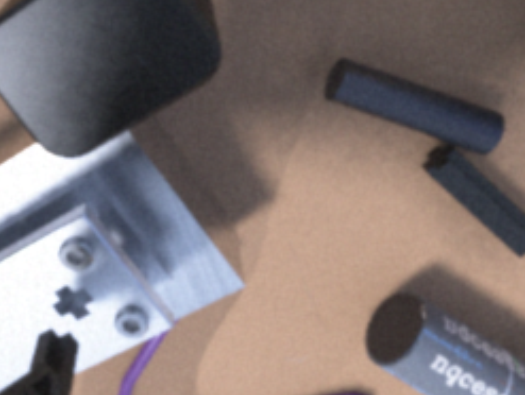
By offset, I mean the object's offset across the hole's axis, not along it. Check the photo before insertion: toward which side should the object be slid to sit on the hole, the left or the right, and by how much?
The right, 1 mm

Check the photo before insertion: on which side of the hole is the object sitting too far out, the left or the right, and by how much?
The left, 1 mm

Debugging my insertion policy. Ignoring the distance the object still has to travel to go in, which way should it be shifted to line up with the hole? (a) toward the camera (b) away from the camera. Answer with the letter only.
a
